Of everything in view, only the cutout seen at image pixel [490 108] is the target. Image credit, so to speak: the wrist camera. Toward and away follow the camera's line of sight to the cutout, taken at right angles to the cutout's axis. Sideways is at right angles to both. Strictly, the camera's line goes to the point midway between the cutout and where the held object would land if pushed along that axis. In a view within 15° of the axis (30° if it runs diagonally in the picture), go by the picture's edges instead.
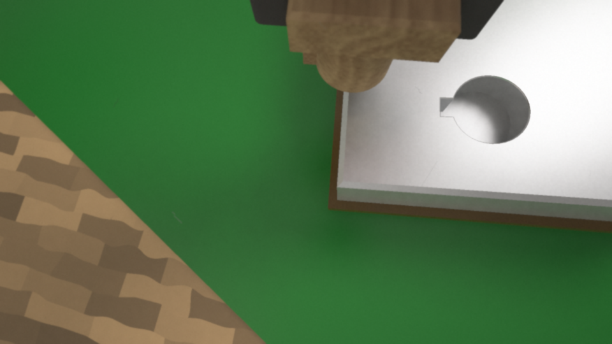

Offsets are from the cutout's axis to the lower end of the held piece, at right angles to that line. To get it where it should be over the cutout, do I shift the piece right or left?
right
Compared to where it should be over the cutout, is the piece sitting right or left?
left
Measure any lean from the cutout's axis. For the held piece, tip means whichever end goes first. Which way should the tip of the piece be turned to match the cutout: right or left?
Right
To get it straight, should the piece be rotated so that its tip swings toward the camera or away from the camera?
Away from the camera
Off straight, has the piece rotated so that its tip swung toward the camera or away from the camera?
Toward the camera
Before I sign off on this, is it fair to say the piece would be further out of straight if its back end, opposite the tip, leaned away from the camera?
Yes
